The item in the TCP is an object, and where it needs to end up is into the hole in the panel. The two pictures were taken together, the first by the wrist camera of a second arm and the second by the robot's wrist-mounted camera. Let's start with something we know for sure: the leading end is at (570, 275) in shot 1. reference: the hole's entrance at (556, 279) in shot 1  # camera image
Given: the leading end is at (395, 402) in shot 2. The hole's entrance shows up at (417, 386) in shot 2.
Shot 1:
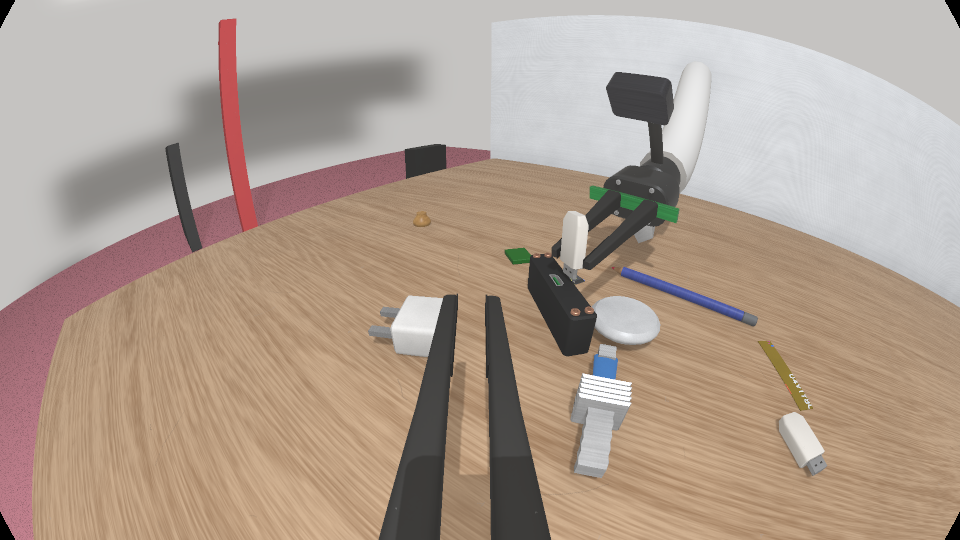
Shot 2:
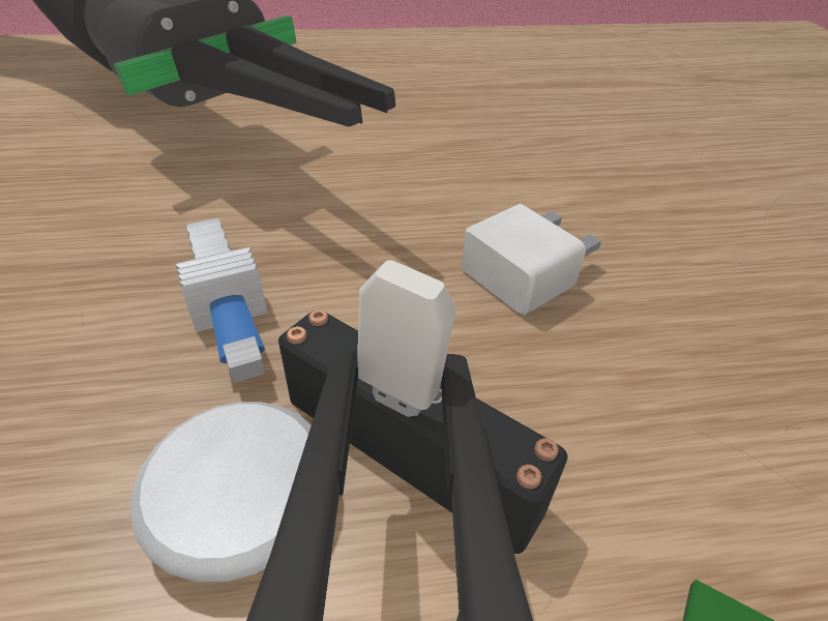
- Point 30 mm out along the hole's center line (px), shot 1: (561, 240)
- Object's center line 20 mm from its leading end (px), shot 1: (573, 249)
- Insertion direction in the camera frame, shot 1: [-0.01, 0.88, 0.47]
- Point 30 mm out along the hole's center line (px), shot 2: (421, 309)
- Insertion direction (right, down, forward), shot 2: [-0.03, 0.72, 0.69]
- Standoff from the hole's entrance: 2.8 mm
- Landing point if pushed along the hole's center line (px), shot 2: (395, 409)
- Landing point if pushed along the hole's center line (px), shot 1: (569, 279)

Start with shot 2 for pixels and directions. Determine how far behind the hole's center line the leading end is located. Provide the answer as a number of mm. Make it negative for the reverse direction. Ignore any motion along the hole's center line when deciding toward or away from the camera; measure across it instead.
-7.9

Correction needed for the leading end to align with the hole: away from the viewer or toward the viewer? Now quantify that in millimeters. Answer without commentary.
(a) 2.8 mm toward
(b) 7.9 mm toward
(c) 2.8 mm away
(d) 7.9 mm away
d

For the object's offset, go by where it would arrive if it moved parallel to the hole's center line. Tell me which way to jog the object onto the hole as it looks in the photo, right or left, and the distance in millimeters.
Right, 5.9 millimeters

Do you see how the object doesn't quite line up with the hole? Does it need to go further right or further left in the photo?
It needs to go further right.

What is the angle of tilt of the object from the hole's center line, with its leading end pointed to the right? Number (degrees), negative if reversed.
-4

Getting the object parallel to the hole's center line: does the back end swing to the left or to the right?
Left

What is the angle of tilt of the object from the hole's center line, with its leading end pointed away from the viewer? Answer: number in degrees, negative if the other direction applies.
3

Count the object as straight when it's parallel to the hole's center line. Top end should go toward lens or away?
away

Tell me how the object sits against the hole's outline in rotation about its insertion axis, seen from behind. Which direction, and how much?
Counterclockwise, 8 degrees

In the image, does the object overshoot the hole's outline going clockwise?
No.

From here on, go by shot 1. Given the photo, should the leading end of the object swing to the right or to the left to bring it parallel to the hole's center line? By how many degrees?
Left, 2 degrees

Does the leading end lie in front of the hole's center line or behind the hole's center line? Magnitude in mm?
Behind, 4.0 mm

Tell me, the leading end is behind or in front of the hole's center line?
Behind
